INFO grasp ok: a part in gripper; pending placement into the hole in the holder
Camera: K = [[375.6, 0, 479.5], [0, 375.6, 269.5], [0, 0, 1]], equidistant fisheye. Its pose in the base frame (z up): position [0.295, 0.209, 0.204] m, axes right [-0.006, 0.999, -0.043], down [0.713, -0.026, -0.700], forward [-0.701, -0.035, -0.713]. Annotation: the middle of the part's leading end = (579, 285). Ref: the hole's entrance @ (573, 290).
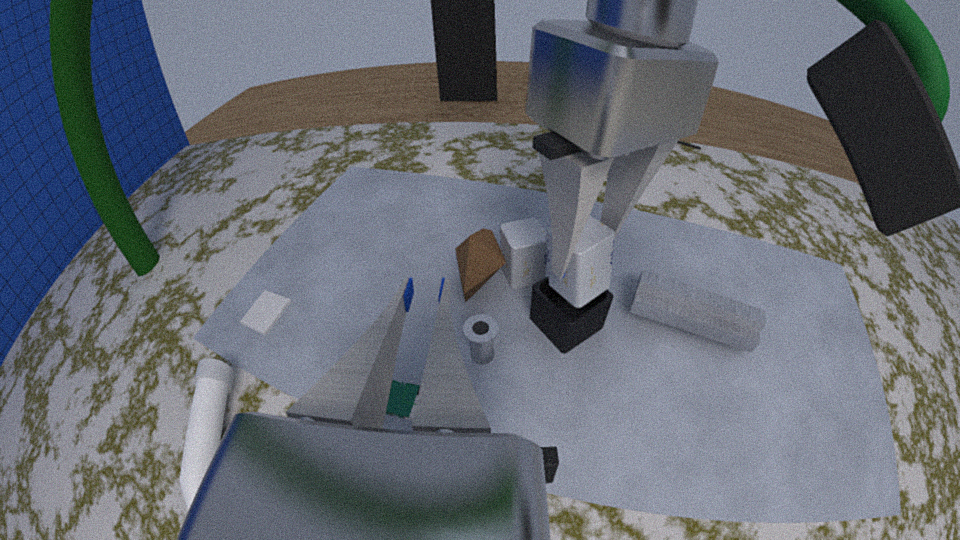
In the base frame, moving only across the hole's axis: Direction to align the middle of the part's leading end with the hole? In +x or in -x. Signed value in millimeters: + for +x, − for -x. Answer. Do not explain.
-3.9
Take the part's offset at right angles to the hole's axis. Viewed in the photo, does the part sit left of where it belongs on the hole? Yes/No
No
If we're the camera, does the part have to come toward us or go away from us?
away from us
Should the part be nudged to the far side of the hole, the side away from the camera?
Yes
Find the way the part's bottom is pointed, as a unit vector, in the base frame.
[0.04, 0.12, -0.99]
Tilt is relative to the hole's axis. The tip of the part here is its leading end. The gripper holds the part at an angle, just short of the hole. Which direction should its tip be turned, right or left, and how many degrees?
Left, 7 degrees
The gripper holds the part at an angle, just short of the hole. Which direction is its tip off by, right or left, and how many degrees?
Right, 7 degrees
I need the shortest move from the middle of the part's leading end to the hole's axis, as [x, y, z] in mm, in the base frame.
[-3.9, -1.9, 0.0]
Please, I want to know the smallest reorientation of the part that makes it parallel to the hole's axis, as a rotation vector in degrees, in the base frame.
[-7, 2, 0]
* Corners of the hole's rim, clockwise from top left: (535, 285), (574, 263), (610, 295), (571, 321)
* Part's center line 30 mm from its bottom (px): (580, 249)
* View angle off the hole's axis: 42 degrees
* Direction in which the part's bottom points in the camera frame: [0.16, 0.72, 0.67]
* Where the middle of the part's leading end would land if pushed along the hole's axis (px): (577, 295)
